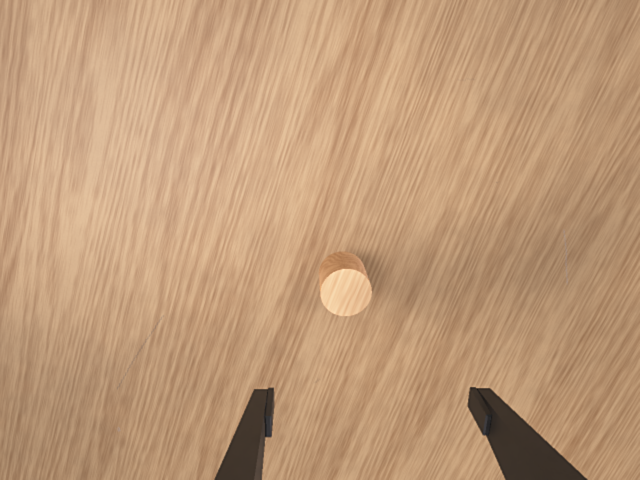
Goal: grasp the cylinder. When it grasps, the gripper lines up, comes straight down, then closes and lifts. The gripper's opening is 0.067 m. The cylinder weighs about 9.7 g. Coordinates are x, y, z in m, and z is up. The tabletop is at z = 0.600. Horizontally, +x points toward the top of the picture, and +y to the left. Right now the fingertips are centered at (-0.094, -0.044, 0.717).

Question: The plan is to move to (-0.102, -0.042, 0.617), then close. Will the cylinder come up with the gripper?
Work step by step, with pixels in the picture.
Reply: Open fingertips: (281, 296) and (401, 297)
Their height above the table: 0.017 m
Way in: clear.
The fingers overlap it by 0.011 m from their tips.
Width at the pads: 0.025 m
Once gripped, the pads press on it about 15° from head-on.
Weight: about 9.7 g
Center of mass: (343, 282), 0.007 m horizontally from the middle of where it's gripped
The pads can hold that.
Answer: Yes.

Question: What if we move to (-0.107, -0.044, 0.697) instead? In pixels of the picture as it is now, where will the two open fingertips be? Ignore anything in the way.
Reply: (278, 394) and (447, 393)

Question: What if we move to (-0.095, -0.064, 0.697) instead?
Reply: (329, 365) and (501, 364)

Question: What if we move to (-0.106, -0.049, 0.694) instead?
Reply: (291, 386) and (458, 385)
